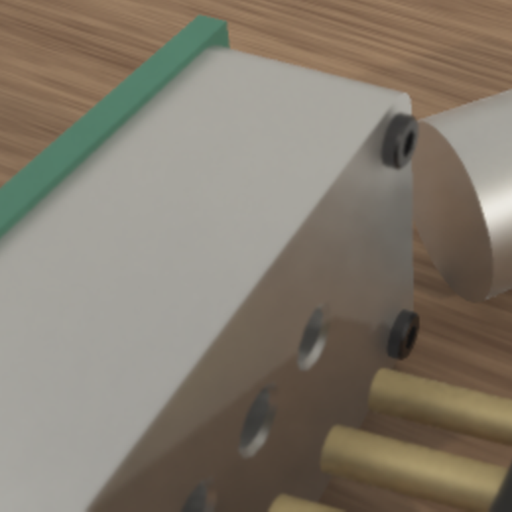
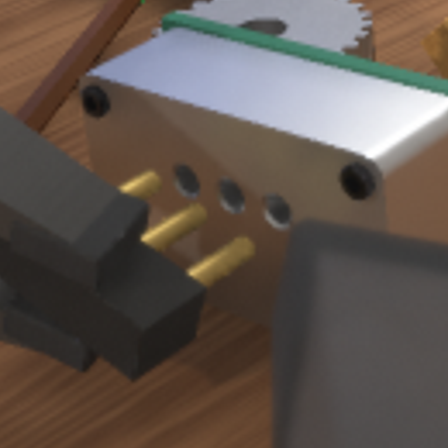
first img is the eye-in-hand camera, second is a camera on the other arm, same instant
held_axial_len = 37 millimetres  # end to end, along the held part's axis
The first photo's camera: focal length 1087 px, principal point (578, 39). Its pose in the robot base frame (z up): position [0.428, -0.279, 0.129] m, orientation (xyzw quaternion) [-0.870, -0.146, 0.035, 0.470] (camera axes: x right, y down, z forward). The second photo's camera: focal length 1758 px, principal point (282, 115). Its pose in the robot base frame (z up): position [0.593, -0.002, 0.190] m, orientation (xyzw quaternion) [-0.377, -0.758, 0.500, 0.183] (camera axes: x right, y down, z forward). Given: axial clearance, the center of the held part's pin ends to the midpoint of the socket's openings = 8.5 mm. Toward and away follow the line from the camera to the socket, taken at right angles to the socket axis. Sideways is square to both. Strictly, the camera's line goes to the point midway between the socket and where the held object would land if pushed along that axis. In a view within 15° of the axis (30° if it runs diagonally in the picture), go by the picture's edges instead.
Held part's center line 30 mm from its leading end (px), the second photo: (88, 281)
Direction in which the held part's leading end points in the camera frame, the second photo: [0.62, -0.37, 0.69]
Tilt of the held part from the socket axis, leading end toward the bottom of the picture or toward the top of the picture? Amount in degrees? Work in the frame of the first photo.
Down, 3°
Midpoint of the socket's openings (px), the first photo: (259, 420)
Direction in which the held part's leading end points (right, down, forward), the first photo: [-0.97, -0.17, 0.18]
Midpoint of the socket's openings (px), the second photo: (230, 195)
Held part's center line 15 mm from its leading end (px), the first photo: (468, 484)
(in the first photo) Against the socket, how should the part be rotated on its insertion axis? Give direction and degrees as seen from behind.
Anticlockwise 20°
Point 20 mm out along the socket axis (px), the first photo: (436, 477)
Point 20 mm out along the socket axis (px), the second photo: (158, 240)
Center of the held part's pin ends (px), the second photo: (198, 213)
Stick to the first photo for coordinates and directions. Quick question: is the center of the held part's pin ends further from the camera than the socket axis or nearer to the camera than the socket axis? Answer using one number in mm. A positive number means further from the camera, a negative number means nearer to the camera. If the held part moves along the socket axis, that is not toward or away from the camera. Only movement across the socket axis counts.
-0.3
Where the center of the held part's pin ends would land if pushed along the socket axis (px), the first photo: (256, 424)
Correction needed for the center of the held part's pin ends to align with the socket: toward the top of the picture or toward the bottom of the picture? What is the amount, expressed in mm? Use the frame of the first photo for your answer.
Up, 0.5 mm
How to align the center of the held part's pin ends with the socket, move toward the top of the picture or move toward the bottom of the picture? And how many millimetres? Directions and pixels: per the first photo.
Up, 0.5 mm
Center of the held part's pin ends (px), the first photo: (330, 448)
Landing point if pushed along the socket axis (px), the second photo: (227, 194)
